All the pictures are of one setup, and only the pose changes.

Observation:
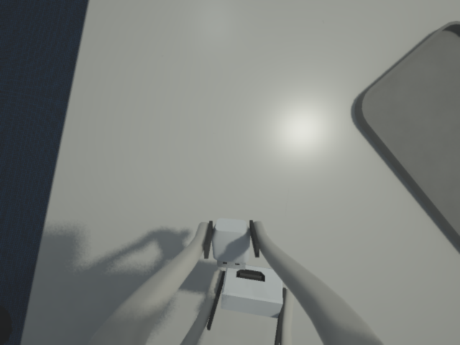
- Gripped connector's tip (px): x=231, y=264
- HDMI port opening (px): x=250, y=274

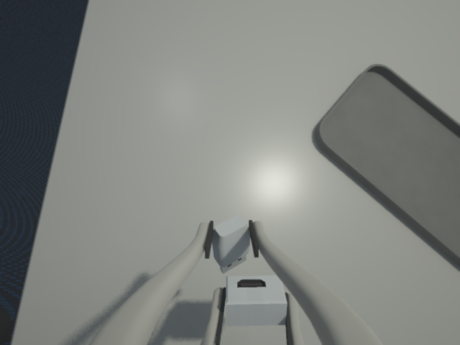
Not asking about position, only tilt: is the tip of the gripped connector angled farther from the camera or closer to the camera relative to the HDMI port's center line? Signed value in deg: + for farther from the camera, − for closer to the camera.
15
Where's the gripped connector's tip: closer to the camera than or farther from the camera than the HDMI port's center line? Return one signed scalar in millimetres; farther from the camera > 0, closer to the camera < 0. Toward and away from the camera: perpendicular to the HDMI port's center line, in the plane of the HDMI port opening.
0.1
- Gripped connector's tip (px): x=232, y=263
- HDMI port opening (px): x=251, y=283

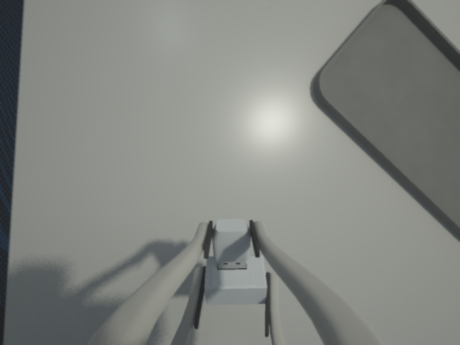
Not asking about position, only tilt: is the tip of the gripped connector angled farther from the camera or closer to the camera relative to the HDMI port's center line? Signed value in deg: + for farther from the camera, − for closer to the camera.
0
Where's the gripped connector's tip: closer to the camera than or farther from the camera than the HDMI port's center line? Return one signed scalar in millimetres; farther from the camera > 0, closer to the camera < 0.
0.0
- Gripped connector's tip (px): x=231, y=264
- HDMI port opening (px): x=231, y=264

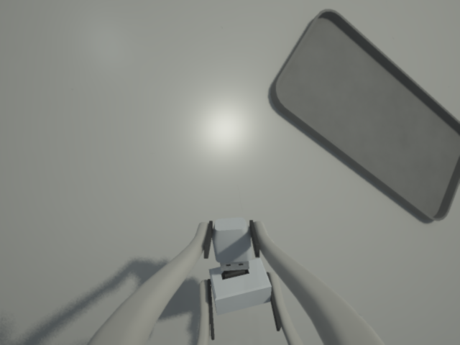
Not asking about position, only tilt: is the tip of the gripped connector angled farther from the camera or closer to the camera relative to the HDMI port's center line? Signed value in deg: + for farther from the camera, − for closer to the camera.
-2
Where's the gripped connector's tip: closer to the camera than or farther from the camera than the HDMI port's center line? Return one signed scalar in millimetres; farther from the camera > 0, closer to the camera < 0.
-4.5
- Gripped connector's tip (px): x=235, y=266
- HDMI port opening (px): x=234, y=272

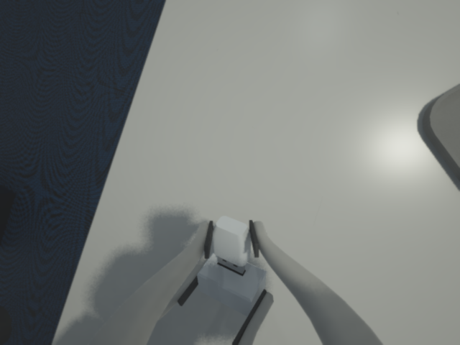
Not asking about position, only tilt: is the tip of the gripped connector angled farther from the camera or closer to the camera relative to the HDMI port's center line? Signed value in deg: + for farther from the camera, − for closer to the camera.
0
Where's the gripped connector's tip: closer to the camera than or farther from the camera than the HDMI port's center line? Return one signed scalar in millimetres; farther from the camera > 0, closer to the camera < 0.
0.0
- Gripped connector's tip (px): x=232, y=264
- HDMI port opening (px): x=232, y=265

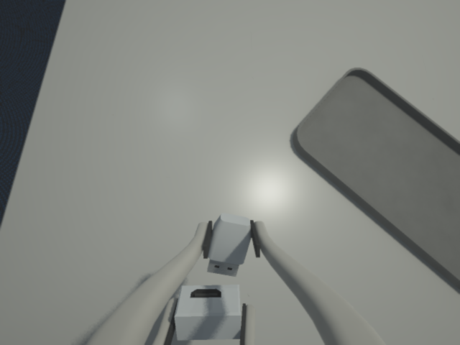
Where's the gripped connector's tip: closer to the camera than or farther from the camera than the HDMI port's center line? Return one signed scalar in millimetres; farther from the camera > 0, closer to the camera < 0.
1.6
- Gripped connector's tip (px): x=221, y=271
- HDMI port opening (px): x=206, y=293

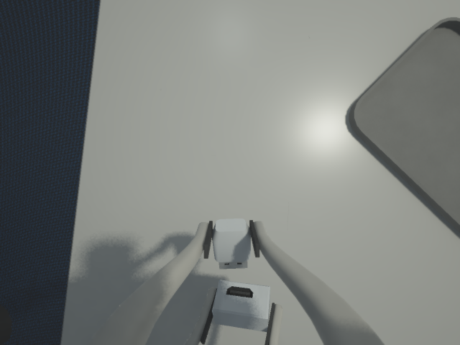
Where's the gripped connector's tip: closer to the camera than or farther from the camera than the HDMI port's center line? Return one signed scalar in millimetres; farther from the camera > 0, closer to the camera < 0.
0.4
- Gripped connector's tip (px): x=233, y=265
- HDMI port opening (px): x=239, y=291

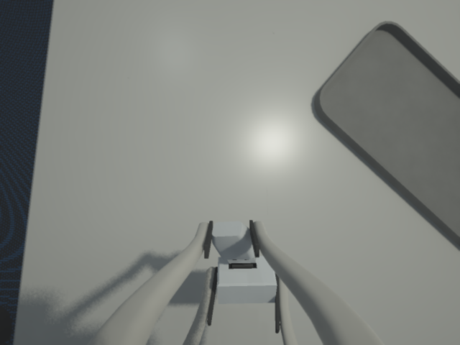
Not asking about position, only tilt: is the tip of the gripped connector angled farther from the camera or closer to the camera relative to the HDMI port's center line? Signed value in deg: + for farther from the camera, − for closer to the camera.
14
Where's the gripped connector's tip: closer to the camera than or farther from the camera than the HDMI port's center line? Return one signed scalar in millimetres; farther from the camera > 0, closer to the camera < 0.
-1.7
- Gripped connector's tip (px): x=242, y=259
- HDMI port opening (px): x=242, y=264
